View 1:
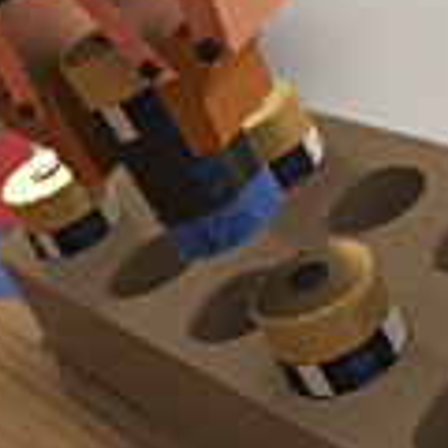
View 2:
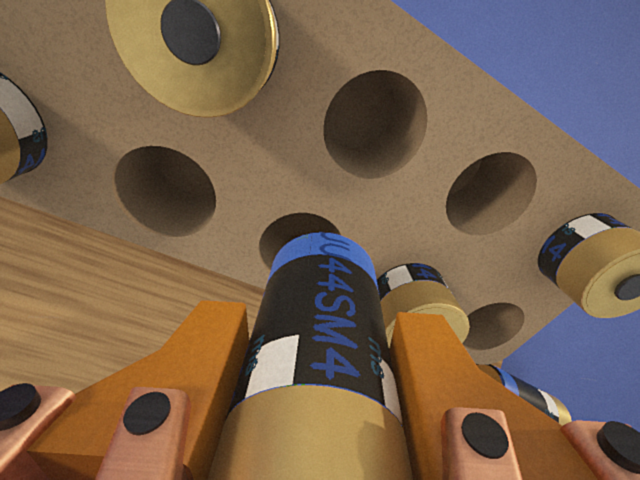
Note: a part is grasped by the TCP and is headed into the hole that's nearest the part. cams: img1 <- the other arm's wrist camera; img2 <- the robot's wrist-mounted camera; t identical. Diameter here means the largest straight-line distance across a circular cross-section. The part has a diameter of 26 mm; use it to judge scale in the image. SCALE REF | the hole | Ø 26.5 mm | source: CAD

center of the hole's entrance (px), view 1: (240, 304)
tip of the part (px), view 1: (231, 224)
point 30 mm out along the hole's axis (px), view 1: (181, 196)
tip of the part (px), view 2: (322, 276)
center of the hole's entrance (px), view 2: (301, 250)
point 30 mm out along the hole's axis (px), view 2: (304, 323)
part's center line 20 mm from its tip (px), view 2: (319, 337)
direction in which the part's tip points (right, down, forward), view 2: [0.04, -0.50, 0.86]
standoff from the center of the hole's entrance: 19 mm
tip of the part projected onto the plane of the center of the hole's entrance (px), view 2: (318, 238)
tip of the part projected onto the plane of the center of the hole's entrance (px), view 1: (266, 290)

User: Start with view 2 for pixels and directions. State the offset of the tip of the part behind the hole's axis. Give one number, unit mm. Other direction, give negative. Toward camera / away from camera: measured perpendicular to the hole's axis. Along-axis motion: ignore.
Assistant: -4

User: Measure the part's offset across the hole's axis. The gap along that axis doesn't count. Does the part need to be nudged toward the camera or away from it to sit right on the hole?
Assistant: Away from it

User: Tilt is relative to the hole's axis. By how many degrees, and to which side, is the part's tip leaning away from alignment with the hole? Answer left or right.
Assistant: 6.4 degrees, right

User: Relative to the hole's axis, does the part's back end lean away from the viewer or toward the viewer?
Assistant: toward
